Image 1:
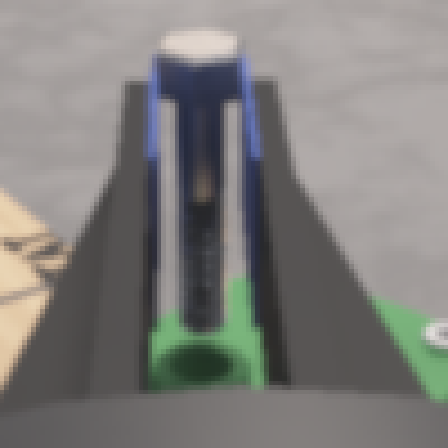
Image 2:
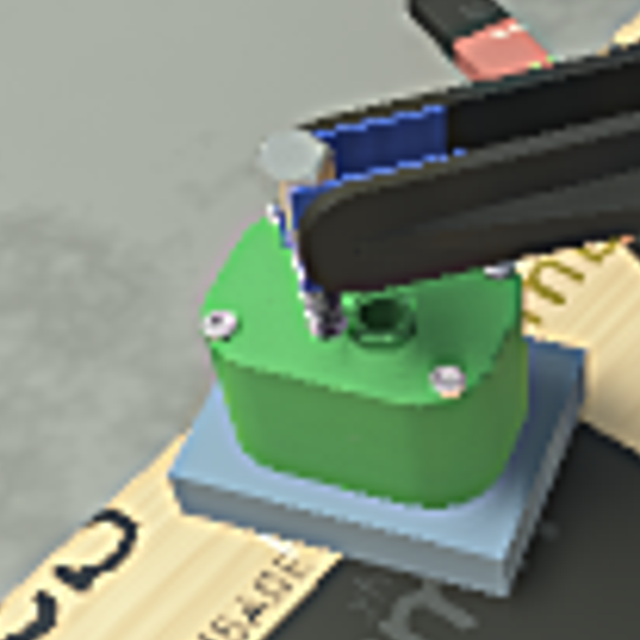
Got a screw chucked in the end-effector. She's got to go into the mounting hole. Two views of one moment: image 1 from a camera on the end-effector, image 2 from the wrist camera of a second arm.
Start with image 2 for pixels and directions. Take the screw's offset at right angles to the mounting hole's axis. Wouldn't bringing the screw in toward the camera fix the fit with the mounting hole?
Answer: No
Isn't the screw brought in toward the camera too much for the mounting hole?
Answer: Yes
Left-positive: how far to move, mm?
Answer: -8.4 mm
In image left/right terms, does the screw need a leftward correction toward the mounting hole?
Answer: No
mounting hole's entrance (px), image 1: [201, 364]
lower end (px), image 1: [202, 323]
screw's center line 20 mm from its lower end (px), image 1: [201, 165]
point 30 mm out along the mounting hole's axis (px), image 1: [199, 111]
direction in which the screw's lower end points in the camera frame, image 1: [0.01, 0.96, 0.26]
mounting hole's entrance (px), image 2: [380, 313]
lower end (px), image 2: [328, 327]
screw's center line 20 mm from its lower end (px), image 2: [308, 231]
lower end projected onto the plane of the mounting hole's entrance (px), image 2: [328, 327]
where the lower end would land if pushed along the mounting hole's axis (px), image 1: [202, 324]
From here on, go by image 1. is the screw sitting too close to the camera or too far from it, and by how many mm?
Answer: too far from the camera, 8.5 mm
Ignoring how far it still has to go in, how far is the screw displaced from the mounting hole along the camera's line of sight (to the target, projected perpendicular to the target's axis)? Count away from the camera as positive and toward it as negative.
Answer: +8.5 mm
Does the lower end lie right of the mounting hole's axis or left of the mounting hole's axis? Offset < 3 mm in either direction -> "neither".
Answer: neither
